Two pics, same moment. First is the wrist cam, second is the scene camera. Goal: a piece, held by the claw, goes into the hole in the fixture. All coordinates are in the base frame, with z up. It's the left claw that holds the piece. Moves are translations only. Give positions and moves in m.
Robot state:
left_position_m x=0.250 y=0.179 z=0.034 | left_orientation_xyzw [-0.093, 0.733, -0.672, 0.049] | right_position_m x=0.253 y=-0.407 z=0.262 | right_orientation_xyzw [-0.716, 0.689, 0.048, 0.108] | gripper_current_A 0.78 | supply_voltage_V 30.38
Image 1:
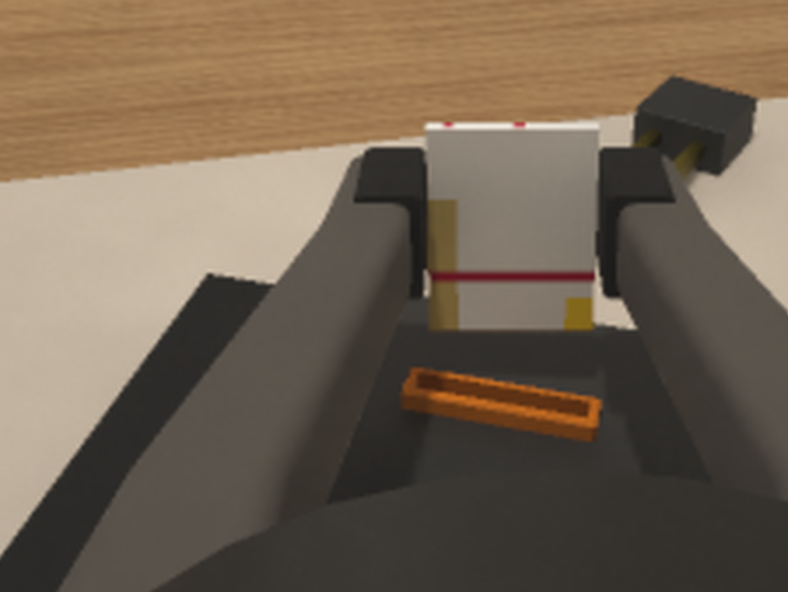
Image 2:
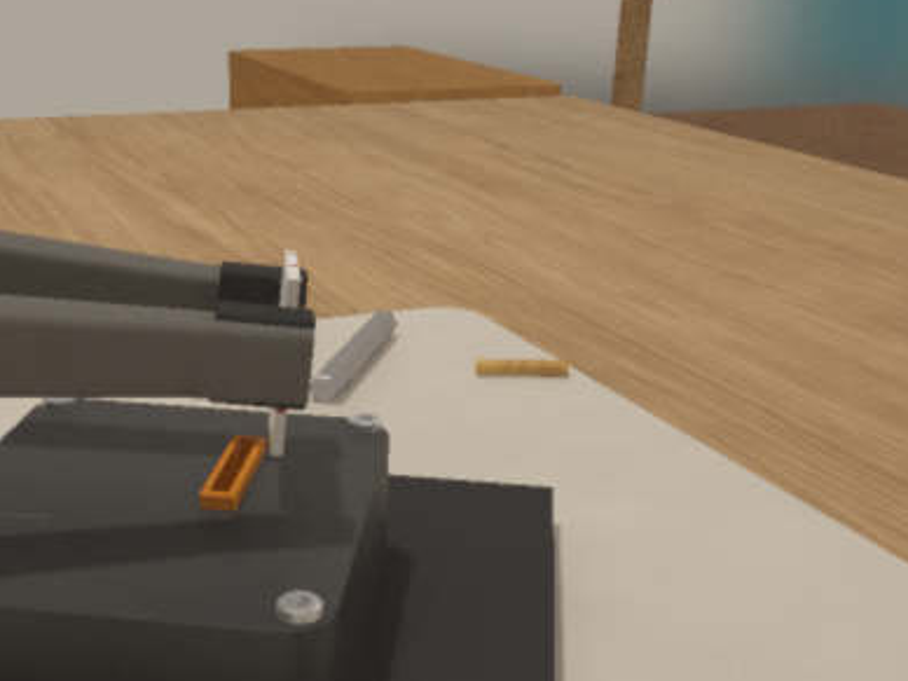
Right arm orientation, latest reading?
[-0.716, 0.689, 0.048, 0.108]

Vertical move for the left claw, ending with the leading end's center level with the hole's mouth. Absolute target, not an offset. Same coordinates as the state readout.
x=0.250 y=0.179 z=0.028
